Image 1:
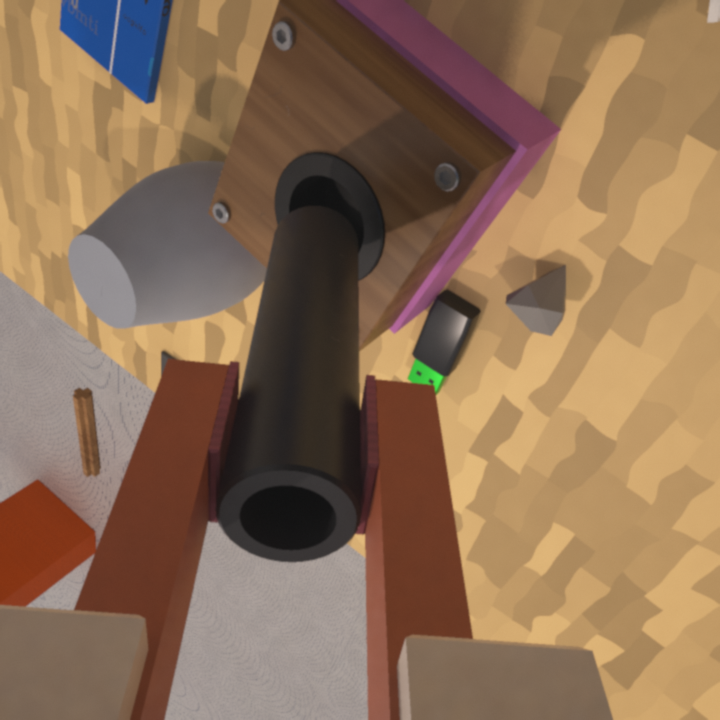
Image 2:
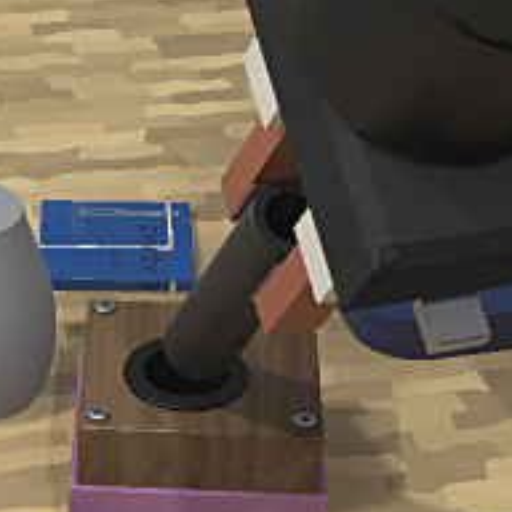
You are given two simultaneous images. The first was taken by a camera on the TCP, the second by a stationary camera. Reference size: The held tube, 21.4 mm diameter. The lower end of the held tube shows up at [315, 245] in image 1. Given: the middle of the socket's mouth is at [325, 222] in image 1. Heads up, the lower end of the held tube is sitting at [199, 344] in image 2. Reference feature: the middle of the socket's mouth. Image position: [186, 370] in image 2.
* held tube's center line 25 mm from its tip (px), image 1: [310, 297]
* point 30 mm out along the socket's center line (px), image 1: [250, 260]
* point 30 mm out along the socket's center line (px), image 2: [190, 283]
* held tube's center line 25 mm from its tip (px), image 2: [223, 311]
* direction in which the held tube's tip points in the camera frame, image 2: [-0.25, 0.48, 0.84]
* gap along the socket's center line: 13.5 mm
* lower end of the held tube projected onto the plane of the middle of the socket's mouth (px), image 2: [197, 383]
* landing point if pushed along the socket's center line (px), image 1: [346, 228]

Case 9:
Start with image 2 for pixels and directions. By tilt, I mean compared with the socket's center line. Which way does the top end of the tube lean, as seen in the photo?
Right

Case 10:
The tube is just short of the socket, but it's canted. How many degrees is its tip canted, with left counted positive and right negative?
+14°

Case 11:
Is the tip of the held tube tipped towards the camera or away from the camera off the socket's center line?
away

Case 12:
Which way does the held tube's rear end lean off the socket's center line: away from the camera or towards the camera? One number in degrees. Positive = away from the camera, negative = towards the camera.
-32

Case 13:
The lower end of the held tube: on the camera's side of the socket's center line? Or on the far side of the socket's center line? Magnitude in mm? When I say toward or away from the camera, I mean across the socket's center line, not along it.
6.2 mm to the camera's side

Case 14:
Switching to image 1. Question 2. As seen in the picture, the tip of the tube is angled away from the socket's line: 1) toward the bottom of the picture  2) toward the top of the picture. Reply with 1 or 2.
2

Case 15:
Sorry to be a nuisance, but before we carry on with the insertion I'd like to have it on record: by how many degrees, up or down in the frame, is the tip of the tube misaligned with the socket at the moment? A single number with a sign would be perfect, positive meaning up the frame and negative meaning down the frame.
+21°
